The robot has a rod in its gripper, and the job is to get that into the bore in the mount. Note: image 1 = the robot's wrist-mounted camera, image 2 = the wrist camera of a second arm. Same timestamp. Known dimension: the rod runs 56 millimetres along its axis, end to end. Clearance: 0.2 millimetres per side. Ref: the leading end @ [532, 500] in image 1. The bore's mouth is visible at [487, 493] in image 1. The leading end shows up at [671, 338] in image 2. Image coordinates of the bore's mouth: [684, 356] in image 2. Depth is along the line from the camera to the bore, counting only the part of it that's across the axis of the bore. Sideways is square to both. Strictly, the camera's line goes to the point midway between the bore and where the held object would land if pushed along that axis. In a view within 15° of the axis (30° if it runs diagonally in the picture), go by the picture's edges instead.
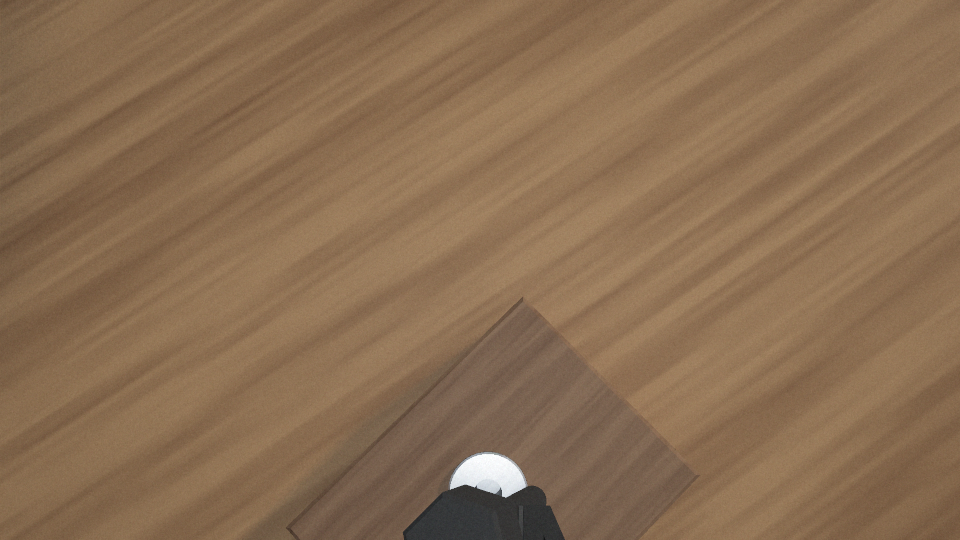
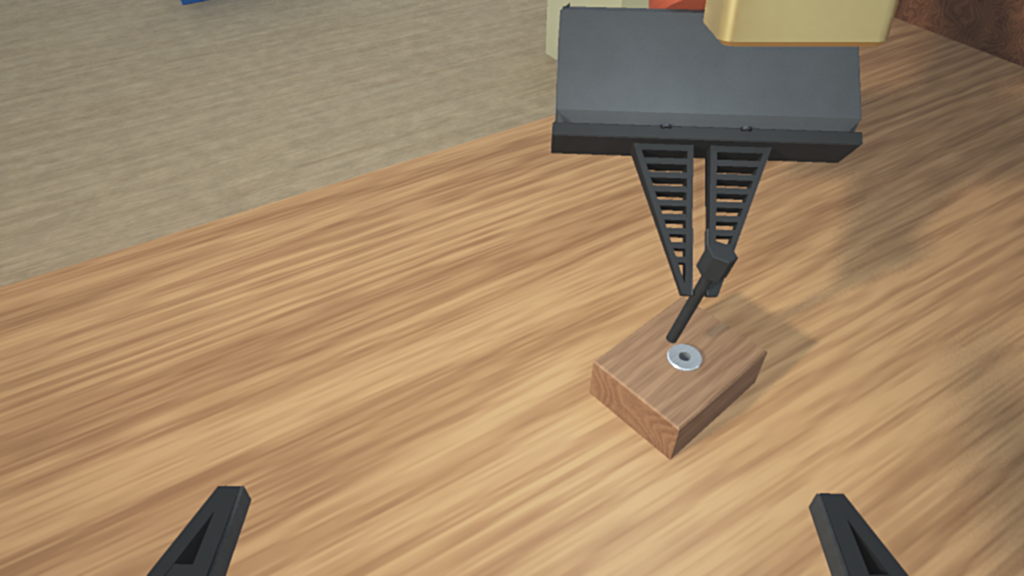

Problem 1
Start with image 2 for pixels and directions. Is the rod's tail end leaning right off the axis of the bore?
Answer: Yes
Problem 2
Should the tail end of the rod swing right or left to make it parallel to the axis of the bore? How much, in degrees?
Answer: Left, 12 degrees
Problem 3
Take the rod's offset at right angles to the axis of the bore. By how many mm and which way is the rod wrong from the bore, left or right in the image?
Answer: 7.8 mm left
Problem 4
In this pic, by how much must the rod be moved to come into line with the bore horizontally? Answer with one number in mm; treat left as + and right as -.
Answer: -7.8 mm
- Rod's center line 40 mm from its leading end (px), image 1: [484, 531]
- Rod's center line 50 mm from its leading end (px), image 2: [717, 261]
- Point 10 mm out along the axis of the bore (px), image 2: [688, 342]
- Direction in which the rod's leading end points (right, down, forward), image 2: [-0.20, 0.69, 0.70]
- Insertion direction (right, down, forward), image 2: [0.00, 0.72, 0.69]
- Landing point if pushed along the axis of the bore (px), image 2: [667, 356]
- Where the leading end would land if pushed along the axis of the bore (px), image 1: [529, 492]
